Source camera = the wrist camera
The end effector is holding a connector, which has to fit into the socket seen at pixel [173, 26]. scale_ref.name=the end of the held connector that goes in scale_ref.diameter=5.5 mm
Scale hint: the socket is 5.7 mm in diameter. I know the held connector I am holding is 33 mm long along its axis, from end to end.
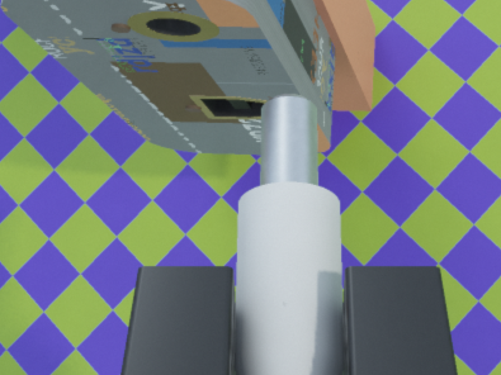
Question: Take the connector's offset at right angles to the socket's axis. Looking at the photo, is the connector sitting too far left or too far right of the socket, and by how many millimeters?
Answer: Too far right, 12 mm
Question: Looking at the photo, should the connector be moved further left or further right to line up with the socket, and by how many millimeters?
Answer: Further left, 12 mm
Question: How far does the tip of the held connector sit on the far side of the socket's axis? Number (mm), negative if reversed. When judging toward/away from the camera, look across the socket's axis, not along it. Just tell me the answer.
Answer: -3
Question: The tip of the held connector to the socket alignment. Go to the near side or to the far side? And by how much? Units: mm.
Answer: far side, 3 mm
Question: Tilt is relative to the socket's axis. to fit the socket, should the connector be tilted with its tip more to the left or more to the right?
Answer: right
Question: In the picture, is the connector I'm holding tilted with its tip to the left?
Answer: Yes
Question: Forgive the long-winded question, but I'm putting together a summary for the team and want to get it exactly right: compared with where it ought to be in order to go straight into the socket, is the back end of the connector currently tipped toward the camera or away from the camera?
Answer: Toward
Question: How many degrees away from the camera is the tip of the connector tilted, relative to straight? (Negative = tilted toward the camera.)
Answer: 16°
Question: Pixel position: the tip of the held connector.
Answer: (289, 103)
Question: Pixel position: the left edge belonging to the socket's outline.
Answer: (145, 24)
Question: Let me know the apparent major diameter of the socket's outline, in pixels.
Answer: 55 px
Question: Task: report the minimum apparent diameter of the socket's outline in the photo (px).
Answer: 17 px
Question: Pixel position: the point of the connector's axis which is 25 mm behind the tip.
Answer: (289, 353)
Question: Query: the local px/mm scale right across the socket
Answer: 9.7
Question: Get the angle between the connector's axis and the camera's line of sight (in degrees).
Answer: 59°
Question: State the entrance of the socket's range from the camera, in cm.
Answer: 13.4 cm
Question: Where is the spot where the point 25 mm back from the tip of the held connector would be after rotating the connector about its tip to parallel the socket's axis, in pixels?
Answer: (269, 368)
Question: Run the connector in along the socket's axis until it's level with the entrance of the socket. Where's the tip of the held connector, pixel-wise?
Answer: (294, 27)
